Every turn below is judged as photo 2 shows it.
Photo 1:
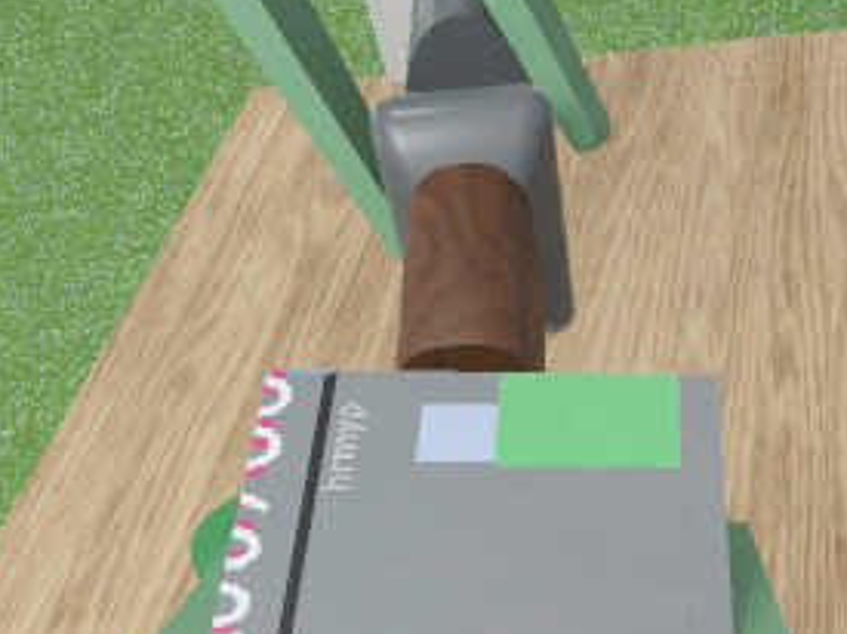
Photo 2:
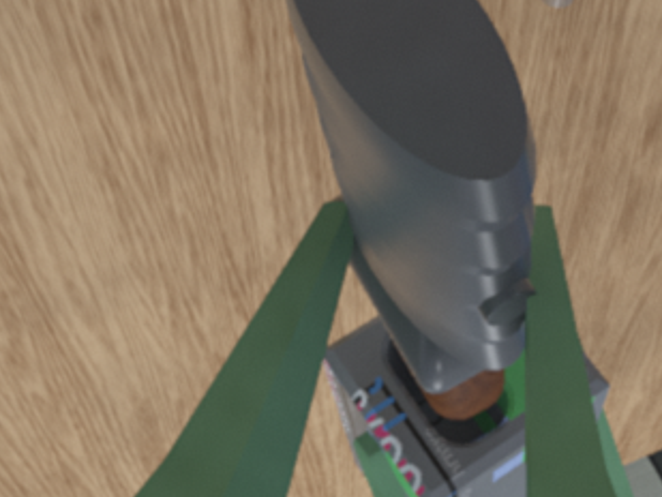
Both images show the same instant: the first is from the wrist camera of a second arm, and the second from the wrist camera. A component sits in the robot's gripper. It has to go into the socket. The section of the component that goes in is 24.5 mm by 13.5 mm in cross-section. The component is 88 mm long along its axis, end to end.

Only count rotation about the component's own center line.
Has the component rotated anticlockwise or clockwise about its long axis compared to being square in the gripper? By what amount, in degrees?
32.0 degrees anticlockwise
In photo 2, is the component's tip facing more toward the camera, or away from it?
Away
